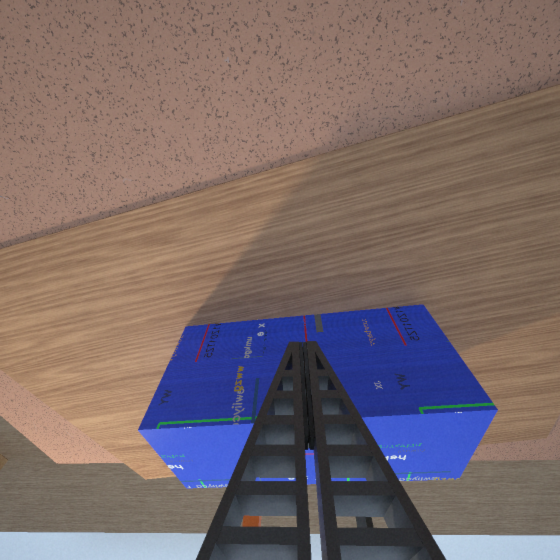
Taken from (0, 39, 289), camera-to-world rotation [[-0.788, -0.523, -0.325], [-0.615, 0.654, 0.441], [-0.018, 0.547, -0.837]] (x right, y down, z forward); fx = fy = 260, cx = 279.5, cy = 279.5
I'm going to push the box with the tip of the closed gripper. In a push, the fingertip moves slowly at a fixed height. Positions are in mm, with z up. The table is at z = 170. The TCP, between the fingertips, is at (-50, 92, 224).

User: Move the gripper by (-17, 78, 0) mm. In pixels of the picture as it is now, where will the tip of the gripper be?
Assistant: (228, 444)

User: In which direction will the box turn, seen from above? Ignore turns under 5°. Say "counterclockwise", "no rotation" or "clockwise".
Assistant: counterclockwise

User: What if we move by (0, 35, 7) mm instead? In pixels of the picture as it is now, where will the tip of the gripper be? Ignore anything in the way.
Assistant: (245, 409)

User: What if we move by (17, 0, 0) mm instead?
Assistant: (264, 327)
